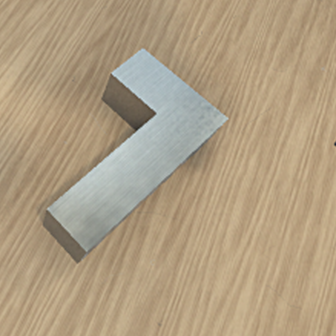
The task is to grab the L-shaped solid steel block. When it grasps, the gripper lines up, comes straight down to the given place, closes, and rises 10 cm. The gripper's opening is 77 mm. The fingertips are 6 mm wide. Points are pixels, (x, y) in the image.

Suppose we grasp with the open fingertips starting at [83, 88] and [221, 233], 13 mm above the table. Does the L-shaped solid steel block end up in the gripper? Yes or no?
Yes
